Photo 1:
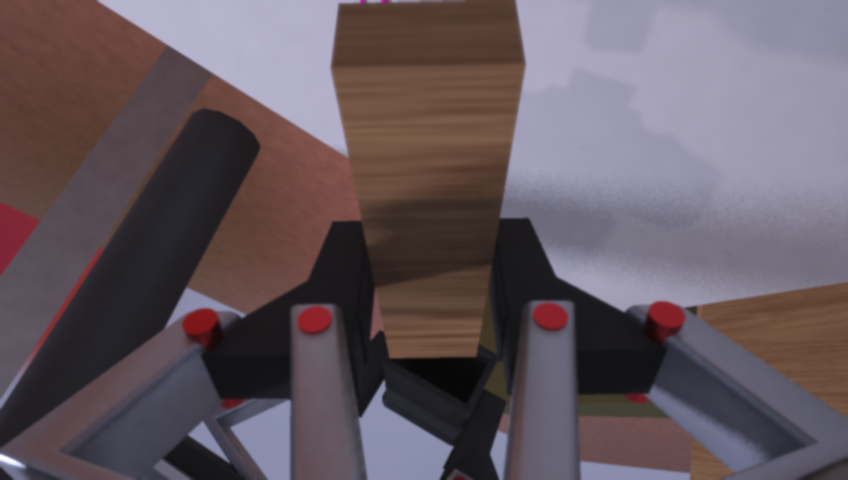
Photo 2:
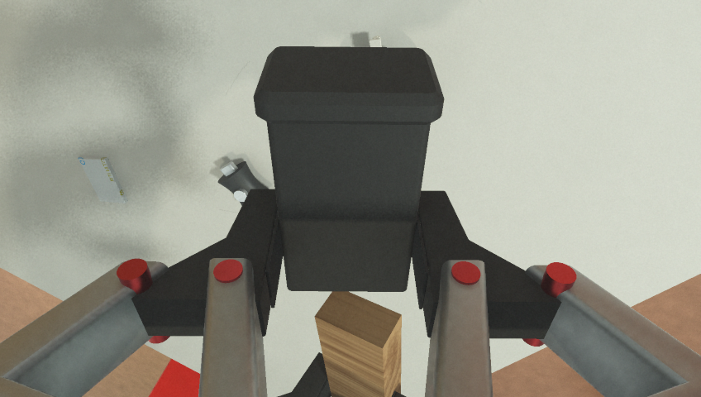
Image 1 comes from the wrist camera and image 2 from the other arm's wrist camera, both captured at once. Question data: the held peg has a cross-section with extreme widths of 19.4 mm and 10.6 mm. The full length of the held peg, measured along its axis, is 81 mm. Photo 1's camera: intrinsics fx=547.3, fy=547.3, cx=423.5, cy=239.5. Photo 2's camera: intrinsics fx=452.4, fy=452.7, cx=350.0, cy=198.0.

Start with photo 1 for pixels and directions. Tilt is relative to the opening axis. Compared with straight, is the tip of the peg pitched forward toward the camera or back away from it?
The tip is pitched forward toward the camera.
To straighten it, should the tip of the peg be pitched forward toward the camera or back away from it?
The tip should be pitched back away from the camera.
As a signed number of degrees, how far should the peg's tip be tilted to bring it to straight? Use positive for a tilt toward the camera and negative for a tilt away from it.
-3.1°
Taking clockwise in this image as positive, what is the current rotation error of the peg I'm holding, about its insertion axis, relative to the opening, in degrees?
-29.9°
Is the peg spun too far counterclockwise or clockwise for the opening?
Counterclockwise
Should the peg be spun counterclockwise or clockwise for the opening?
Clockwise
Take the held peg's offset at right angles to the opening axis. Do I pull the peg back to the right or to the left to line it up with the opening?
right
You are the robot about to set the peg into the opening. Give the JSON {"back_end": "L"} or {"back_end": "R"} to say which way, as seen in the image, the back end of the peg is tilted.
{"back_end": "L"}
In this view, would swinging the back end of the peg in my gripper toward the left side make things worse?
Yes
